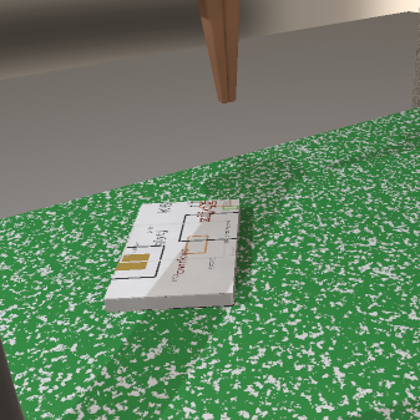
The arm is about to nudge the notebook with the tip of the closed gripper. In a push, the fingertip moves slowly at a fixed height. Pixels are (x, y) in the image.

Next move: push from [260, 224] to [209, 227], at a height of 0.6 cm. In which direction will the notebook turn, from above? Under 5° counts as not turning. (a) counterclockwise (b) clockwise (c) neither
a
